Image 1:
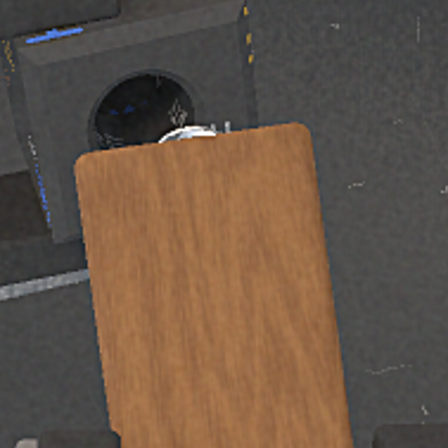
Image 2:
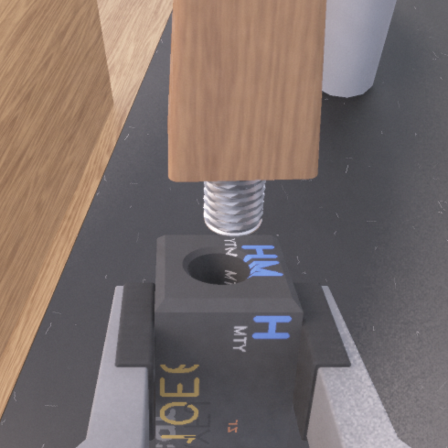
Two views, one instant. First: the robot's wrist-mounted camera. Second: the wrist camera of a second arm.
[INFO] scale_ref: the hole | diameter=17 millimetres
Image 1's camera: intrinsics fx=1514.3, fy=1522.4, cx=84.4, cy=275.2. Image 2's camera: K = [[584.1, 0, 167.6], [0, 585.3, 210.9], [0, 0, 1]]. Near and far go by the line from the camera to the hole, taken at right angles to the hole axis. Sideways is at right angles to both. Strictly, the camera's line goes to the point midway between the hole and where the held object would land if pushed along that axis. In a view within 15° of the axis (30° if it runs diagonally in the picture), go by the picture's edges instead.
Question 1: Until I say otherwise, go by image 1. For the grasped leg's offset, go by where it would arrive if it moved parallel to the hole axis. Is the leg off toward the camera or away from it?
away

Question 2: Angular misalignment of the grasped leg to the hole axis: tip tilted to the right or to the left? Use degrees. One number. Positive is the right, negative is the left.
9

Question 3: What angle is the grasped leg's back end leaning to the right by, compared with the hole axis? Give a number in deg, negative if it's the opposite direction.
-9

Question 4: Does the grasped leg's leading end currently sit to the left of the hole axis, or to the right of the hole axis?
Right

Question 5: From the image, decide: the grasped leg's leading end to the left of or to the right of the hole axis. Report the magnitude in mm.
Right, 3.5 mm

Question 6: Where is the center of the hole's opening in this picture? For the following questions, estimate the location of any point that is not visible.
[146, 126]

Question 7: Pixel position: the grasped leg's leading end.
[194, 168]

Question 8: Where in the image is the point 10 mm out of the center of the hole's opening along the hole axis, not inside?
[160, 152]

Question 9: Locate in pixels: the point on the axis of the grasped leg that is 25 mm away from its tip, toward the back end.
[204, 245]

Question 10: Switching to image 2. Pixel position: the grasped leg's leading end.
[232, 220]

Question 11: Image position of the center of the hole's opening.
[219, 264]

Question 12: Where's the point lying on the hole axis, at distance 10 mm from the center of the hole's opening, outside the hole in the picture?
[220, 231]

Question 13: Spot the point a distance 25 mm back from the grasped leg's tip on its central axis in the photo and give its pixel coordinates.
[236, 138]

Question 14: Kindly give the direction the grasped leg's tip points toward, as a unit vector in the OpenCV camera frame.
[0.03, 0.80, 0.59]

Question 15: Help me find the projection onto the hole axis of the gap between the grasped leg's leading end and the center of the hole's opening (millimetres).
11.0 mm

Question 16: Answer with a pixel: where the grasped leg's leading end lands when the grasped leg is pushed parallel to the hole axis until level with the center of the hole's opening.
[230, 255]

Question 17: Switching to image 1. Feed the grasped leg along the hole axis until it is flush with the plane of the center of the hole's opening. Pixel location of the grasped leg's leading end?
[177, 139]
